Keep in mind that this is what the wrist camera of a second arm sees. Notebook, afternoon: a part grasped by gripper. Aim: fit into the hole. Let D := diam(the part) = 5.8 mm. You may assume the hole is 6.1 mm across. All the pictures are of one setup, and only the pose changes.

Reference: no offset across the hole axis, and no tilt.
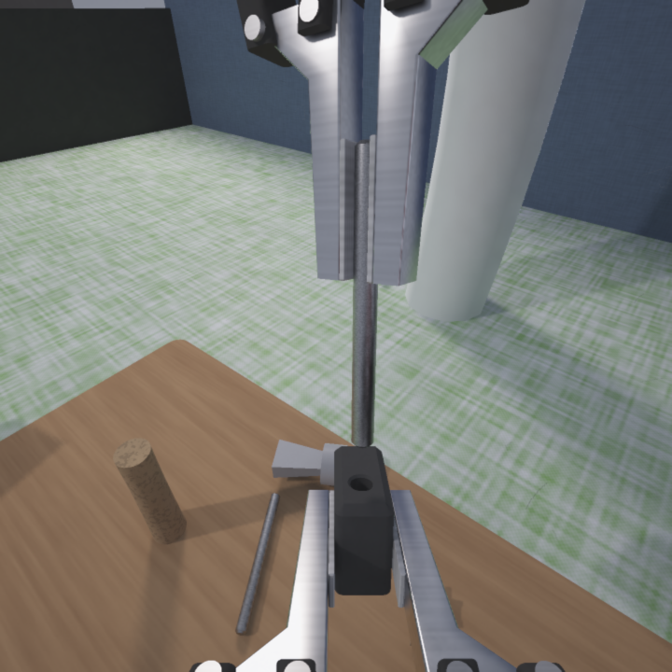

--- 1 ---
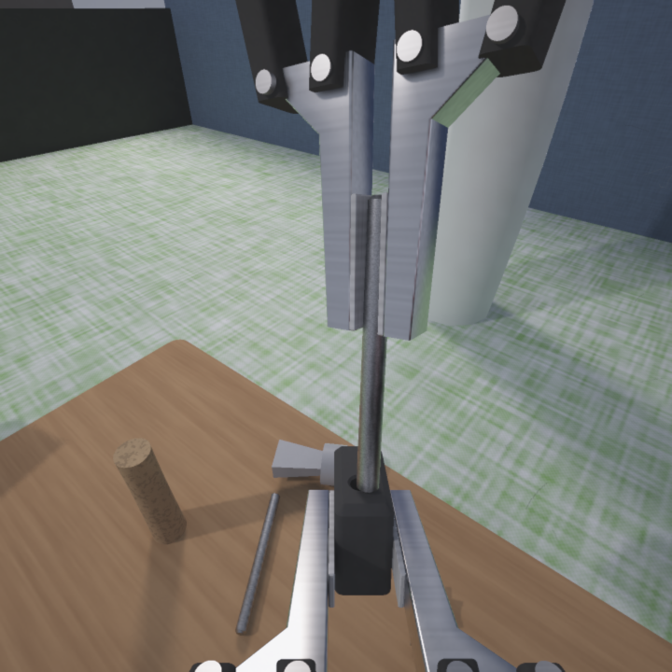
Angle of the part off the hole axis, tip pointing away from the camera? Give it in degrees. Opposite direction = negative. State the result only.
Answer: -1

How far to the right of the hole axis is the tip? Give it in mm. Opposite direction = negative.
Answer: 1.6

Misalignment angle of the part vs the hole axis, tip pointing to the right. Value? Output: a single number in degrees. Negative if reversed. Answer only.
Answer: -1

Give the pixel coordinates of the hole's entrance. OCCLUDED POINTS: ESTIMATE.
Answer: (361, 482)

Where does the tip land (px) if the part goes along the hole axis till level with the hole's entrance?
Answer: (367, 489)

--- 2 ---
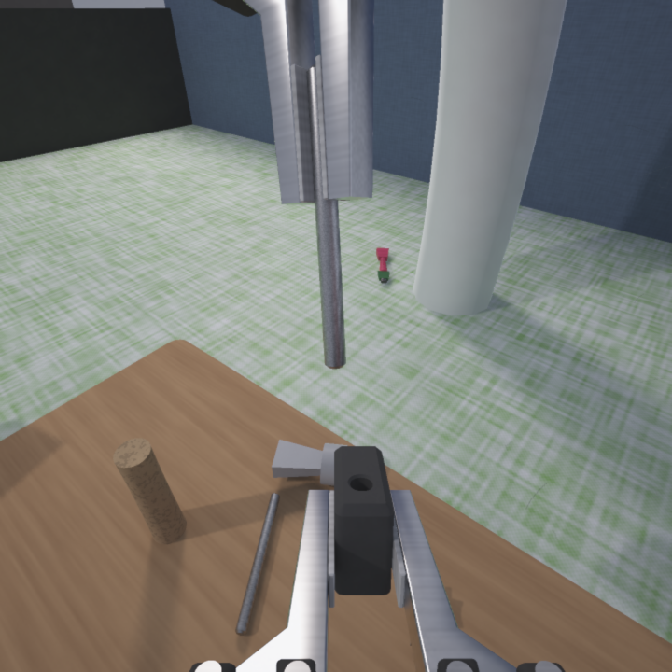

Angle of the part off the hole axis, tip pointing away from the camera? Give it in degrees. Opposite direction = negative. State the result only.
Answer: -2

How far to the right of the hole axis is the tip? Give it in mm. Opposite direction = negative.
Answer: -7.2

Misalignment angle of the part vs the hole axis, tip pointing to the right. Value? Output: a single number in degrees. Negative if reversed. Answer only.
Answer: 3

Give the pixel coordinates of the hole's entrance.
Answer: (361, 482)

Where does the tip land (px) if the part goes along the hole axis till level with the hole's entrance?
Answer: (335, 463)

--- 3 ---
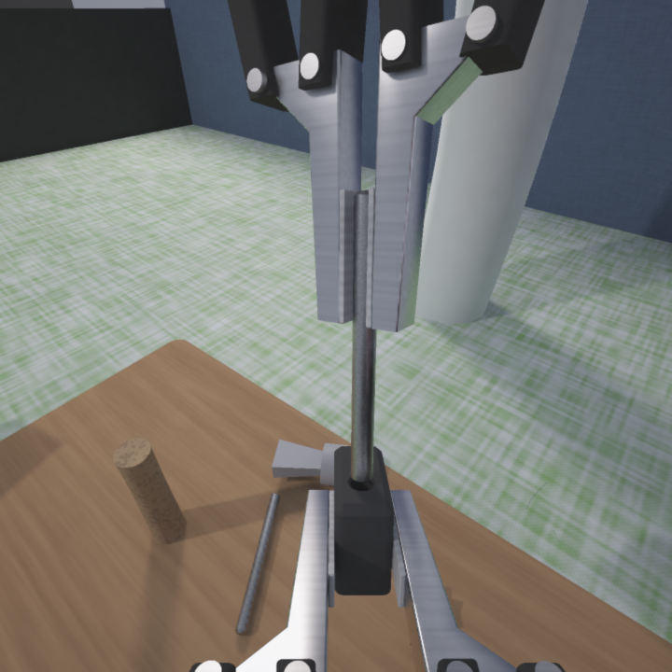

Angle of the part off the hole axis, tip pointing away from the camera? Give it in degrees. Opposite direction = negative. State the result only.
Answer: 0

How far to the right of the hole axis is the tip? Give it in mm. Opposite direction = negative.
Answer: 0.0

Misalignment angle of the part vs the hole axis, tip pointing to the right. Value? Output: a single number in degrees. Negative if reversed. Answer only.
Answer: 0

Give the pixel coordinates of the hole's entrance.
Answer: (361, 482)

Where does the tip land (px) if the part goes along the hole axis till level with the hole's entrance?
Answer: (361, 482)

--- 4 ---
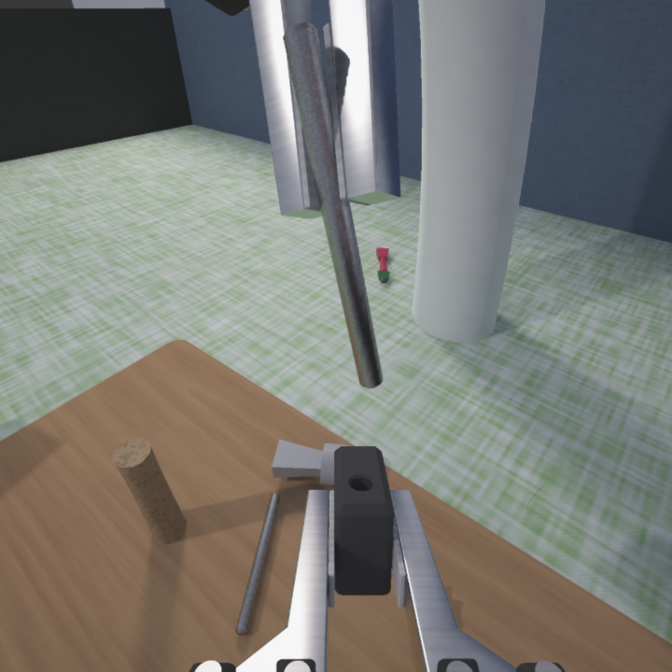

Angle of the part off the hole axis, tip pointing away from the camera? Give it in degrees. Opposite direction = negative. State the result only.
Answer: 14

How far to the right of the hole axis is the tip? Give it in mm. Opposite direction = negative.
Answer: 2.0

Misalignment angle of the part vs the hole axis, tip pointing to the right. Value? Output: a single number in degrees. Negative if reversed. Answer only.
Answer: 11

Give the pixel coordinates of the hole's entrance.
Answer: (361, 482)

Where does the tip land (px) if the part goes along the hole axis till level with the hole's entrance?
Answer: (369, 487)

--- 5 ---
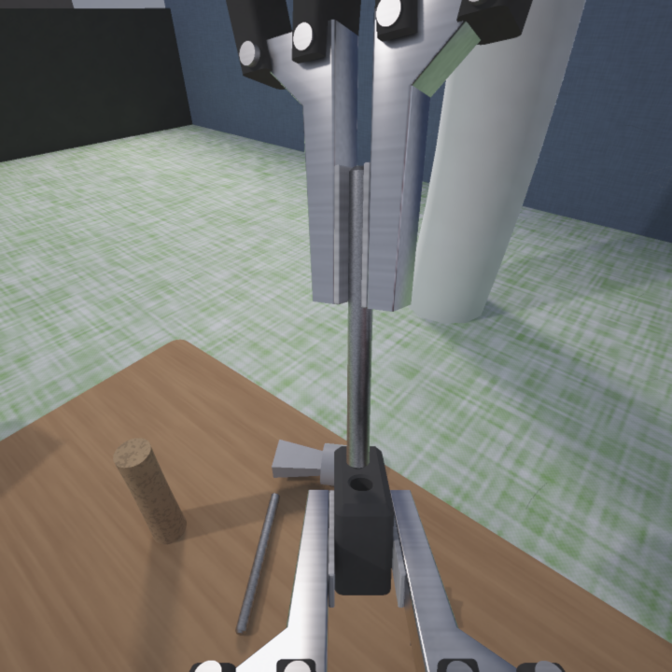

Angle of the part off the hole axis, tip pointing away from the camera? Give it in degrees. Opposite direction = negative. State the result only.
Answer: 0

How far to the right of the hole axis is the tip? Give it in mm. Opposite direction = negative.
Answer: -1.1

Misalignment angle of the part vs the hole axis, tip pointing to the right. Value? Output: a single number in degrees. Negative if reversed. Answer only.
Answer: 0

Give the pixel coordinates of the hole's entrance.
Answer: (361, 482)

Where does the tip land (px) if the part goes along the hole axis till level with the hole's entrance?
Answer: (357, 484)

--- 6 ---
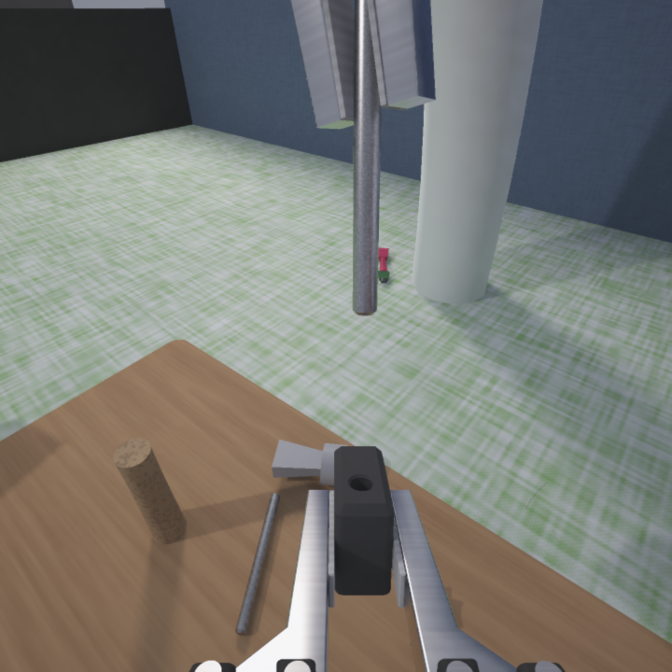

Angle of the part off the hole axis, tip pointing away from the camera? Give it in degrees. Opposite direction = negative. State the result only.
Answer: 0

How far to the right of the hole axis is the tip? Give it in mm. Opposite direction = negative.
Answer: -0.1

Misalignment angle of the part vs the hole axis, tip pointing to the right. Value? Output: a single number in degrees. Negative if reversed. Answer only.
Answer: 0

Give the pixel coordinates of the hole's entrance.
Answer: (361, 482)

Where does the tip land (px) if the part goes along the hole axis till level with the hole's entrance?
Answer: (361, 482)

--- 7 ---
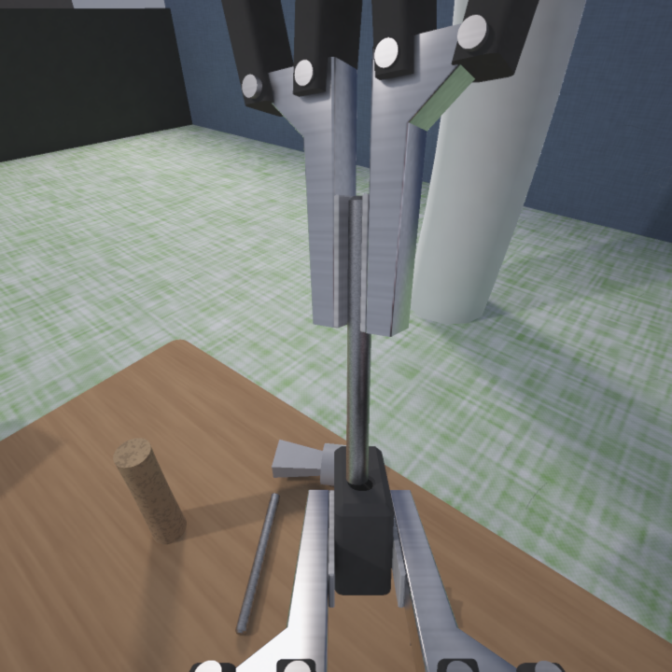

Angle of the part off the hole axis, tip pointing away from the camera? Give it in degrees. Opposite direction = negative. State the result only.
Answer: 0

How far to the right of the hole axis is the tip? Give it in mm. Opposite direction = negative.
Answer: -1.2

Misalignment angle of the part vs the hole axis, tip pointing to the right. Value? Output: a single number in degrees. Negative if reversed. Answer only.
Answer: 0

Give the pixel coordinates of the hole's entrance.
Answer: (361, 482)

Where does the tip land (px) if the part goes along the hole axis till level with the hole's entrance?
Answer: (356, 481)
